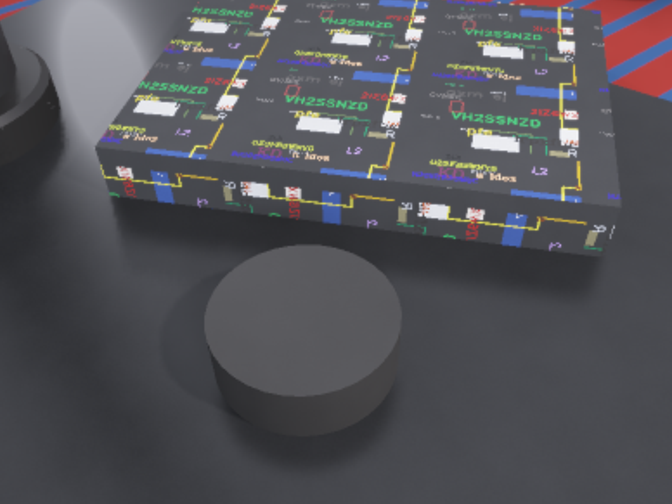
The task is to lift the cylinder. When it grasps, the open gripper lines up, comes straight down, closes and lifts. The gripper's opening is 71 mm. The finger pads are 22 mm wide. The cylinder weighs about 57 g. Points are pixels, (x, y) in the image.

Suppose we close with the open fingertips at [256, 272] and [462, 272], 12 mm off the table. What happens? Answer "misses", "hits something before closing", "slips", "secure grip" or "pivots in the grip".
hits something before closing
